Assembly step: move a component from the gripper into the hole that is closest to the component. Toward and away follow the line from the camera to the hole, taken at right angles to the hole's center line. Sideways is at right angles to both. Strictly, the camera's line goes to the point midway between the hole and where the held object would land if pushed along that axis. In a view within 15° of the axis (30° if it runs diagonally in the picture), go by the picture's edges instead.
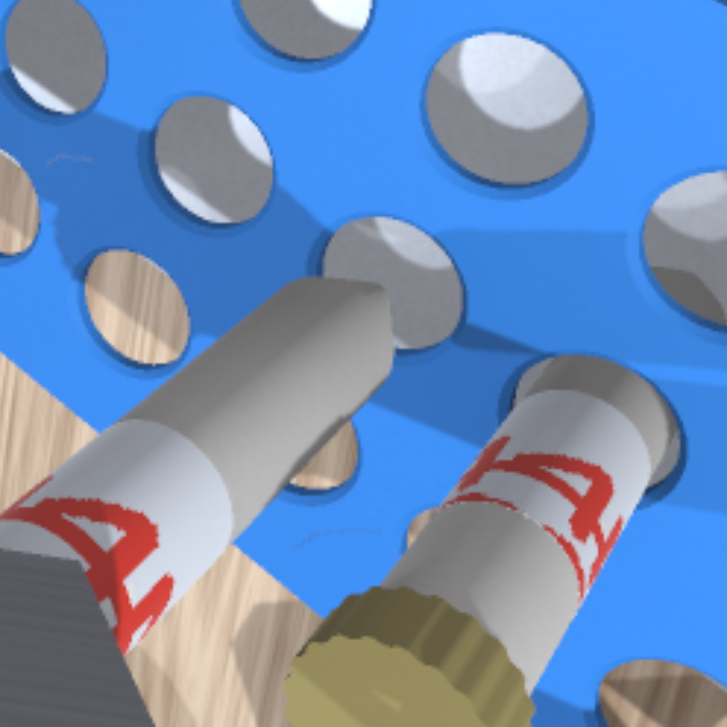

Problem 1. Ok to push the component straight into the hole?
Yes. It's lined up and straight, so push it straight in.
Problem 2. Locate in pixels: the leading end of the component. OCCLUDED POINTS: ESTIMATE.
(373,296)
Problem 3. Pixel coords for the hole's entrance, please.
(383,289)
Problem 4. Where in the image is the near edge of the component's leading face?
(383,287)
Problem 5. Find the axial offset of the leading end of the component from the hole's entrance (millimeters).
2.8
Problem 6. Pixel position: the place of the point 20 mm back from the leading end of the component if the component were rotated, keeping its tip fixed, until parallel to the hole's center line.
(277,385)
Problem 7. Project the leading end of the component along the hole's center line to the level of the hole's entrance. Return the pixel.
(385,286)
